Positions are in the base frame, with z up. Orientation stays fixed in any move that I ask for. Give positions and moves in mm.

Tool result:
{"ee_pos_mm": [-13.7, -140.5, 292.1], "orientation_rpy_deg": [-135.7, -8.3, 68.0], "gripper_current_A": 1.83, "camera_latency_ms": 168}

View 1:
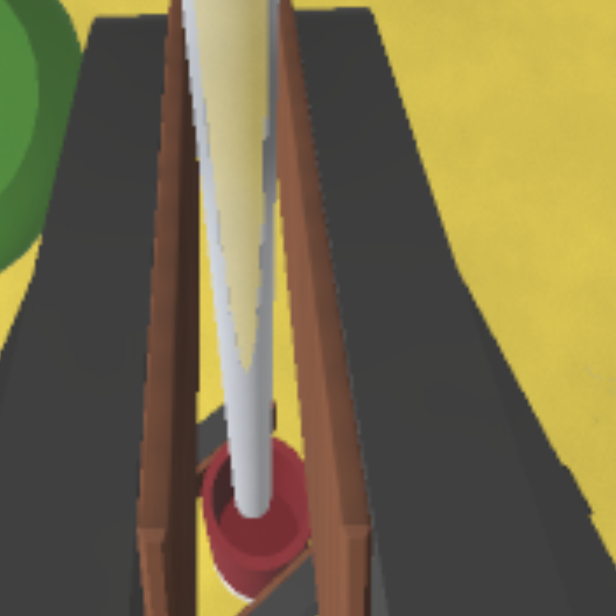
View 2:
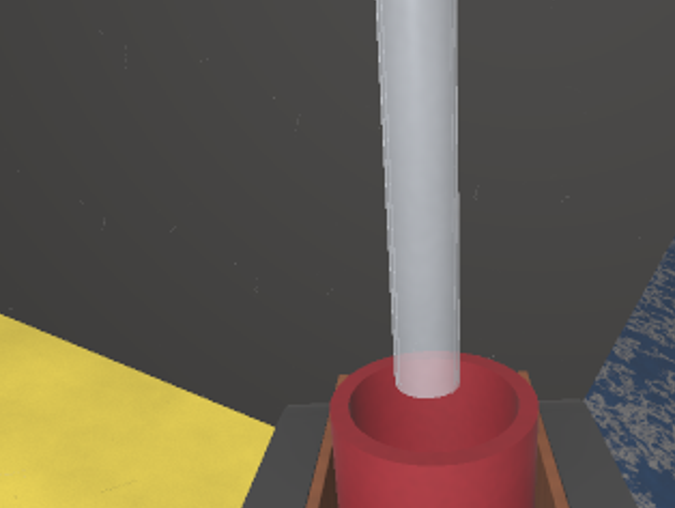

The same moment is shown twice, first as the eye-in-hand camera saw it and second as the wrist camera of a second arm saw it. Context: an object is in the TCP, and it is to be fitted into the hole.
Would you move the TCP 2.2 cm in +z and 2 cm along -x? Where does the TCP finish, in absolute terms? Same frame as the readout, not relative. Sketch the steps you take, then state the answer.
Now at [-13.7, -140.5, 292.1]
Move by [-20.0, 0.0, 22.0]
x: -13.7 - 20.0 = -33.7
y: -140.5 + 0.0 = -140.5
z: 292.1 + 22.0 = 314.1
Answer: [-33.7, -140.5, 314.1]
